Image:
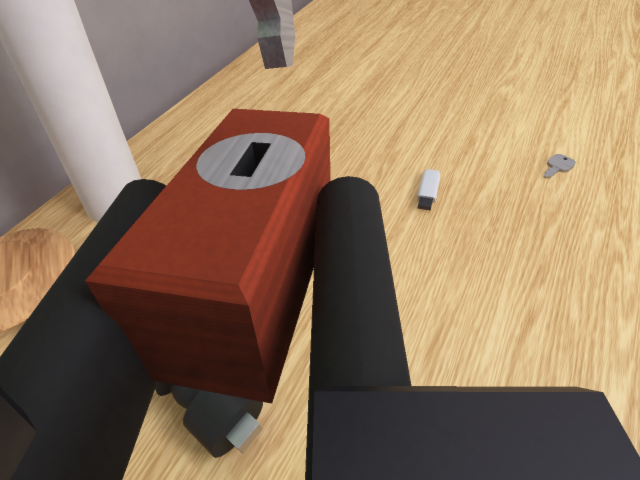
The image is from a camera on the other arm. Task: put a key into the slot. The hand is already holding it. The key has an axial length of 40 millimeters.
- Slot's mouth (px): [251, 158]
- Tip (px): [279, 67]
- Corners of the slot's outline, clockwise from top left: [251, 142], [271, 143], [251, 177], [229, 175]
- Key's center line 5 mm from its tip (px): [272, 16]
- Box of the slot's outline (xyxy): [229, 142, 271, 177]
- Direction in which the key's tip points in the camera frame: [0.10, 0.91, 0.41]
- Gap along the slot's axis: 0.0116 m
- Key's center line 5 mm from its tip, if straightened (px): [274, 17]
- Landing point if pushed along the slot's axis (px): [288, 159]
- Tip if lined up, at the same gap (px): [236, 67]

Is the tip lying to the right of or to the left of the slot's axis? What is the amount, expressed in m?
Right, 0.0047 m

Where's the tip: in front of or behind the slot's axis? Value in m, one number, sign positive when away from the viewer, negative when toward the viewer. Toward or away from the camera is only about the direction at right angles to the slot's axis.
-0.0012

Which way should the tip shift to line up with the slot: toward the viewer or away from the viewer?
Away

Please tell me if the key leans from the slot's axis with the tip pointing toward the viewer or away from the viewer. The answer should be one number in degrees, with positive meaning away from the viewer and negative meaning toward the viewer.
-18

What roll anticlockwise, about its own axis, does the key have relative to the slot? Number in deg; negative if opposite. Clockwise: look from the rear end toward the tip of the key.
2
